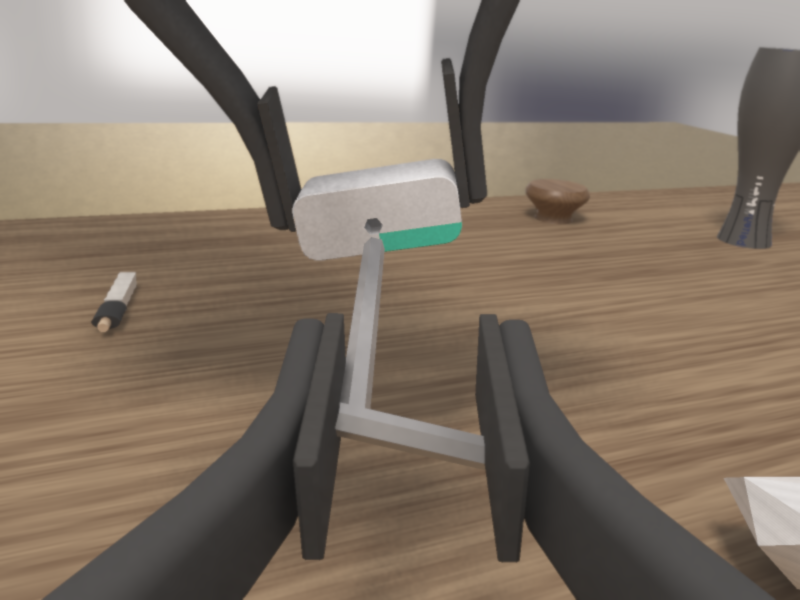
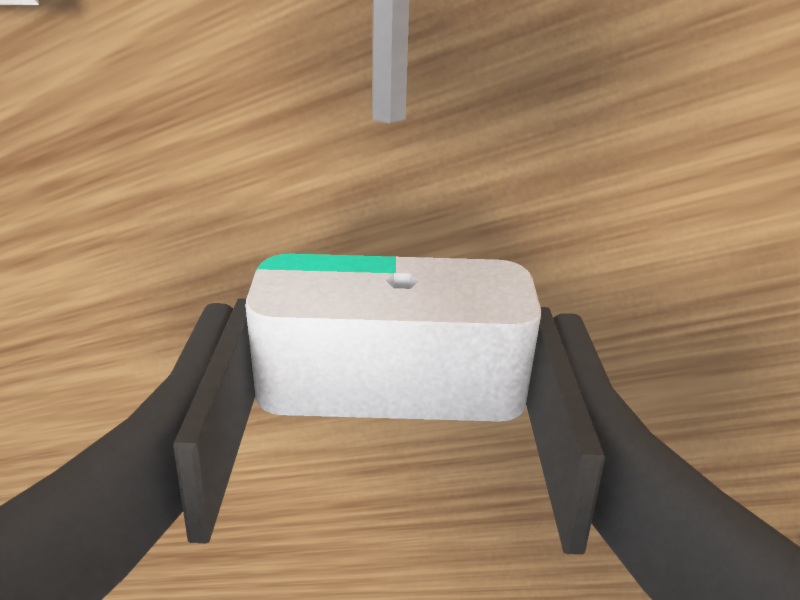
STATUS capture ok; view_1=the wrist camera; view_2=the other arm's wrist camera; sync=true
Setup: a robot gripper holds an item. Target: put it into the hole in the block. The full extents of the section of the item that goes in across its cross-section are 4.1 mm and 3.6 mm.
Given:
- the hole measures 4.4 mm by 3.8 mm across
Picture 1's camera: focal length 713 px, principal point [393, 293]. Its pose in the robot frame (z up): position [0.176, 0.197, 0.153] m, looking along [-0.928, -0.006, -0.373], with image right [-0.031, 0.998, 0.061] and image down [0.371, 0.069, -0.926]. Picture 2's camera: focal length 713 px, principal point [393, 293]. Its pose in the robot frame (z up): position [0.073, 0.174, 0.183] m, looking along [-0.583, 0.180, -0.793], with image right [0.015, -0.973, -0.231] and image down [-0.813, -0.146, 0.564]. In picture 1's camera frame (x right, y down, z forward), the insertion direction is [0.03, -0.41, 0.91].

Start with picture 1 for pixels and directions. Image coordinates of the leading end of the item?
[374, 246]
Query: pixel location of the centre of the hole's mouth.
[373, 226]
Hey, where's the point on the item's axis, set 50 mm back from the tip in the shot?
[356, 392]
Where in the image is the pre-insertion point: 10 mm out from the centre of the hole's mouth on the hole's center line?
[370, 241]
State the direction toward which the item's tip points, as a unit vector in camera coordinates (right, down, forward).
[0.02, -0.45, 0.89]
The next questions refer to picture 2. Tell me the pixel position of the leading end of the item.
[388, 118]
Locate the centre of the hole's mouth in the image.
[402, 280]
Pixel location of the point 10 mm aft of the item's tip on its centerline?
[390, 24]
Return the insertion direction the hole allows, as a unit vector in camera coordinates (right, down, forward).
[-0.02, 0.84, 0.55]
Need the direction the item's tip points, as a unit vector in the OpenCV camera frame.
[-0.02, 0.86, 0.51]
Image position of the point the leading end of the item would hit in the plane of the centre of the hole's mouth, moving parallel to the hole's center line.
[384, 295]
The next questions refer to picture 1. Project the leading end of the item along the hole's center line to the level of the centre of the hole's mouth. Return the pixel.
[380, 209]
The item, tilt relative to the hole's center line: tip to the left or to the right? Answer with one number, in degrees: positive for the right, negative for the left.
-1
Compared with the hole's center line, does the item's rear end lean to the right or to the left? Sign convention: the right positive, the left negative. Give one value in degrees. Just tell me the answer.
+1
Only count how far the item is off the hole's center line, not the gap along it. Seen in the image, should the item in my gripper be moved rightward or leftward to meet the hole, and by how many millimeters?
Leftward, 1 mm
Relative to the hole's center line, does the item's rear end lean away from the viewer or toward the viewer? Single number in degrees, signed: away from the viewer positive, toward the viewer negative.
+2
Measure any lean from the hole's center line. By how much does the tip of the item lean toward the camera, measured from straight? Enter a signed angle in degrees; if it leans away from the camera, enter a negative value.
2°
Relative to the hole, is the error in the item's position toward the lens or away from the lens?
Toward the lens
